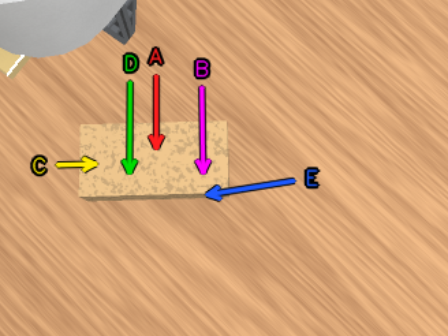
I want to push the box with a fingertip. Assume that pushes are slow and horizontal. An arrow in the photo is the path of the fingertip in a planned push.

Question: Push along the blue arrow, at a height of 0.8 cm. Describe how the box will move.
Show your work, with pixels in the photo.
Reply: The push goes from [293, 180] to [208, 194].
In the photo, it goes mostly left.
The center of mass is at [156, 161].
The push's line passes below the center of mass.
Pushing left, below the center of mass, turns it clockwise.
Answer: It slides, and turns clockwise by about 10° (seen from above).
